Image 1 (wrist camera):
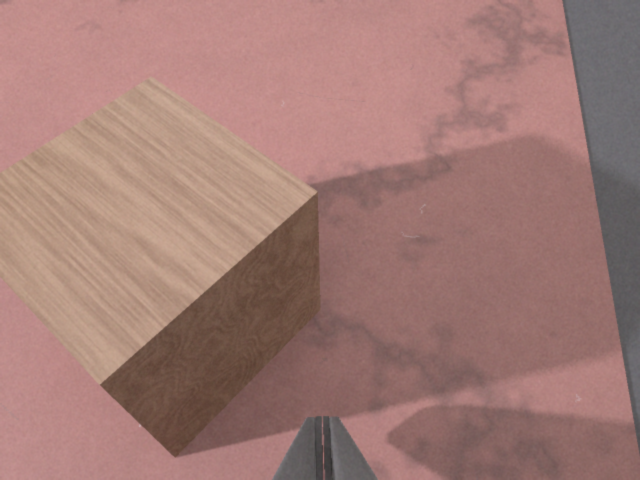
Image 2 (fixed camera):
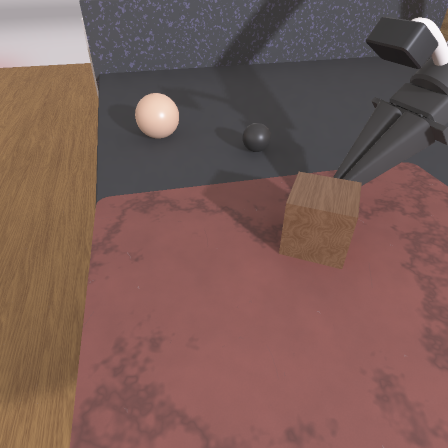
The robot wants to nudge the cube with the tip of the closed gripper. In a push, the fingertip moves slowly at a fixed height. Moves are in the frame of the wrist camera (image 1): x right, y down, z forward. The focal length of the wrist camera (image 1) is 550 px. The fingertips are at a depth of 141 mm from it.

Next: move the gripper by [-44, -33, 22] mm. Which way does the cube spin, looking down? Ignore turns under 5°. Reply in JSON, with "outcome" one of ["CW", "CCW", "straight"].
{"outcome": "straight"}
